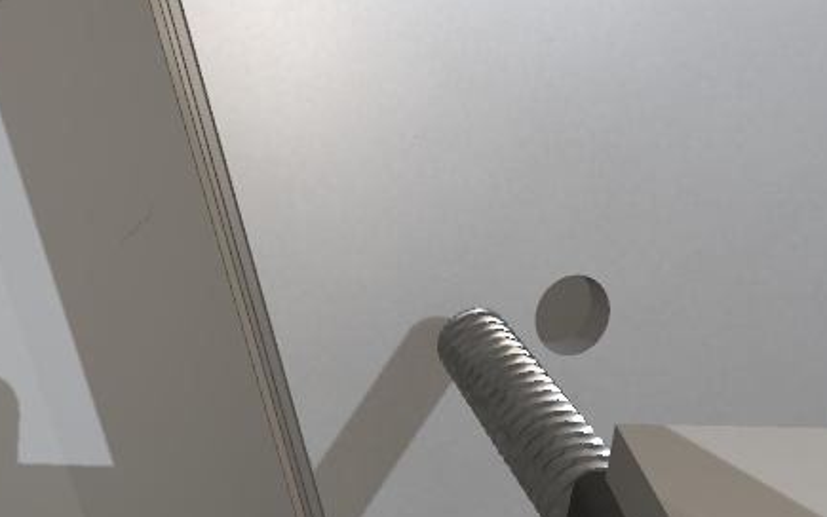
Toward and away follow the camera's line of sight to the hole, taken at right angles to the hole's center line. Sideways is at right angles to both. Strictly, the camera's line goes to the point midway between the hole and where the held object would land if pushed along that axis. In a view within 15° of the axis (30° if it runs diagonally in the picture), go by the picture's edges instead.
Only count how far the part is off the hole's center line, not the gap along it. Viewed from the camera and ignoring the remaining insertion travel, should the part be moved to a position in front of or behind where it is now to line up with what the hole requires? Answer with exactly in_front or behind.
behind
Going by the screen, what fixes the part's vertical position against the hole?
Bring it higher
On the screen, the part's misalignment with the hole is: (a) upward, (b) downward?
(b) downward
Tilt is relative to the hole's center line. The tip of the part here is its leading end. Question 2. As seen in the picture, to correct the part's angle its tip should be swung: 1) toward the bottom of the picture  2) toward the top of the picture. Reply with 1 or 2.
1
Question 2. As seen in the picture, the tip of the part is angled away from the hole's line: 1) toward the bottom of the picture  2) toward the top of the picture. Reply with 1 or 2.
2
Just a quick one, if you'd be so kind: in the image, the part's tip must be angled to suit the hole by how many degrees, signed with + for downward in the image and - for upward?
+9.8°
